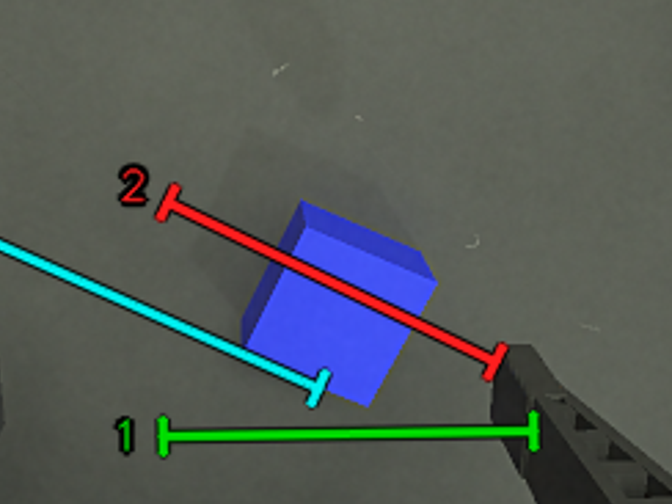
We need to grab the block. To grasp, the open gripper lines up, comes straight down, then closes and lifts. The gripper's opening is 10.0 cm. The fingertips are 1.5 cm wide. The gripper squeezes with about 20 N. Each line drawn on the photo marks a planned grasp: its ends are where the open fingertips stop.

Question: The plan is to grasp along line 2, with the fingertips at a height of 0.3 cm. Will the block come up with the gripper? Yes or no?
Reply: Yes
